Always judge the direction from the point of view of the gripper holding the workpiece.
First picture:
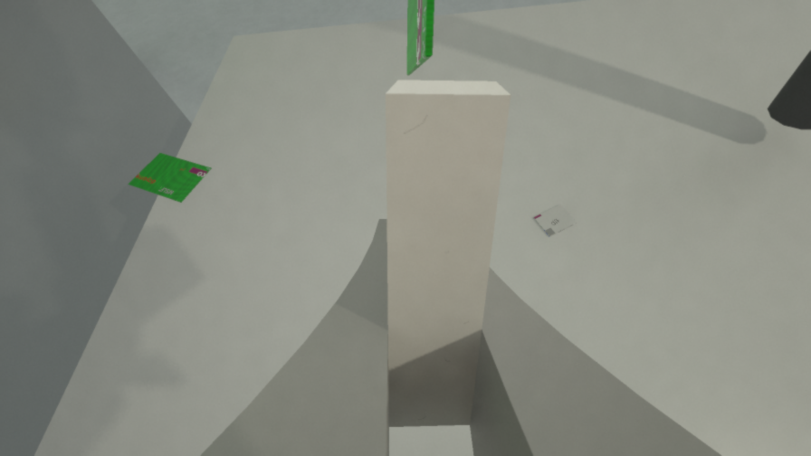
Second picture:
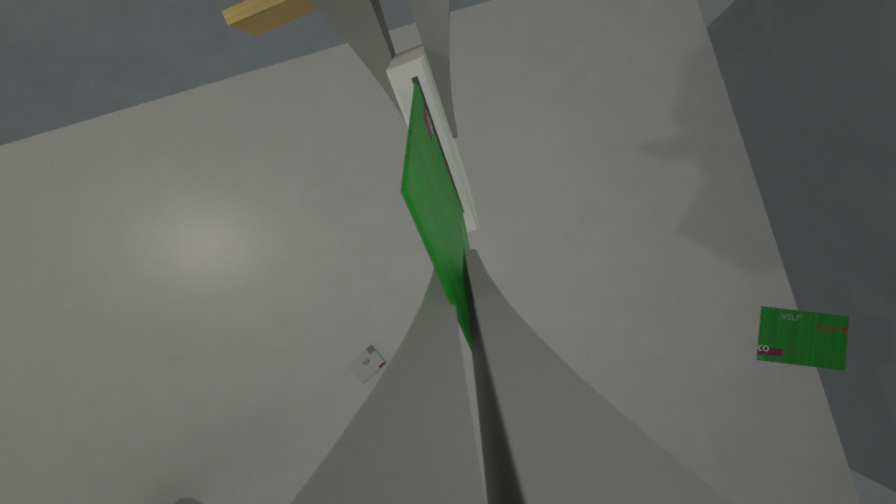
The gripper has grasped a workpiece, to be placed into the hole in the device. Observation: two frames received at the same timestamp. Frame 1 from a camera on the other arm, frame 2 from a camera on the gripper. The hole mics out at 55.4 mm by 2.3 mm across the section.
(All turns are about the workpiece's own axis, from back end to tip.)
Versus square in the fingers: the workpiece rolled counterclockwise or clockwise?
counterclockwise
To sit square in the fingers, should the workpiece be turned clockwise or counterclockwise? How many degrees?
clockwise, 19°
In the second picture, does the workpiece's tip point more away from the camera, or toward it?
away
